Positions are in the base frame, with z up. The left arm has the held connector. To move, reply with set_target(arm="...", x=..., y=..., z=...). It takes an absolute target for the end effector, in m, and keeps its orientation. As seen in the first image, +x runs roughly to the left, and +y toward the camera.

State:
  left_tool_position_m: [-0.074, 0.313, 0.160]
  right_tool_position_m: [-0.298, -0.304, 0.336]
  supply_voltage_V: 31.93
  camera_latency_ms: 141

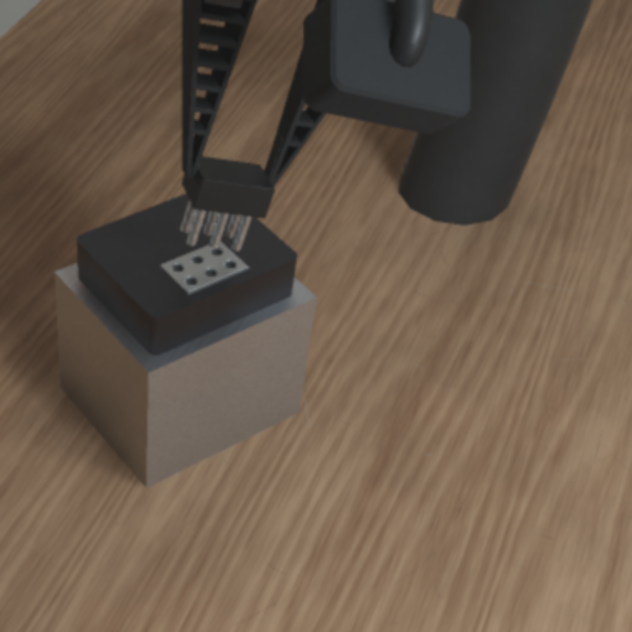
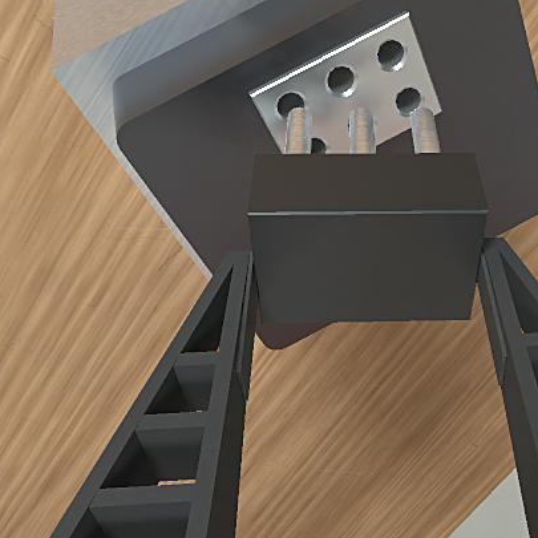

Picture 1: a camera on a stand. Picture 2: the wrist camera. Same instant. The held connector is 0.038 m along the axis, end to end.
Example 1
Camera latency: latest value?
141 ms
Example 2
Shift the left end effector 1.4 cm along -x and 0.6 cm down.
set_target(arm="left", x=-0.088, y=0.313, z=0.154)
